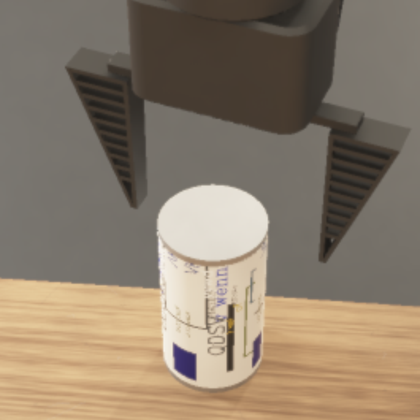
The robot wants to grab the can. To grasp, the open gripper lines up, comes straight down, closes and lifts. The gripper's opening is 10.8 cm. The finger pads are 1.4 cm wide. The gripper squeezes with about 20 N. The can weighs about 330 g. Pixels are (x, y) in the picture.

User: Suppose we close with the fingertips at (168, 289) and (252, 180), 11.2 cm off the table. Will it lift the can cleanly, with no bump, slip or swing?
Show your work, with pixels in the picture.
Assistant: Way in: clear.
The fingers overlap it by 1.0 cm from their tips.
Width at the pads: 6.5 cm
Once gripped, the pads press on it head-on.
Weight: about 330 g
Center of mass: (212, 291), 0.1 cm horizontally from the middle of where it's gripped
The pads can hold that.
Answer: Yes.
